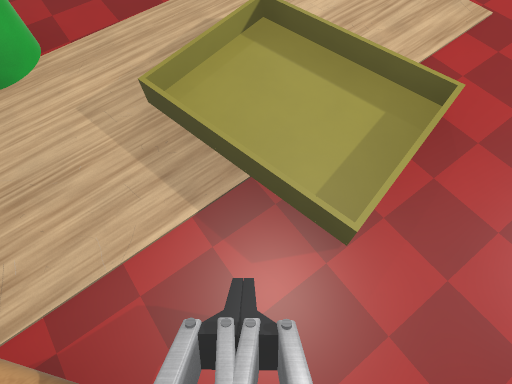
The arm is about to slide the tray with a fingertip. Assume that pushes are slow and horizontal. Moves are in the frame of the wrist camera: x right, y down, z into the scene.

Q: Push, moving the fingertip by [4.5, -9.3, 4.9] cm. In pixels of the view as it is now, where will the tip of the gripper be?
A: [311, 135]

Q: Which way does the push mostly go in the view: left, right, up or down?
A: up

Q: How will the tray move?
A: It slides, and turns counterclockwise by about 10° (seen from above).
